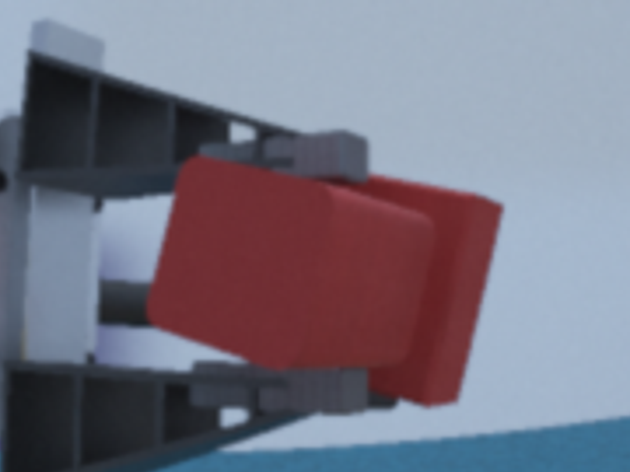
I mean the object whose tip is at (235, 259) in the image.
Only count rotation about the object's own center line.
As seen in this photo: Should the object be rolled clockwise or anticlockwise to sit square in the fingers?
Anticlockwise
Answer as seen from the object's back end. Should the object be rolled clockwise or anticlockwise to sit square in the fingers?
Clockwise
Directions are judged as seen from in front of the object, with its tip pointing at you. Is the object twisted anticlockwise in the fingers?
No
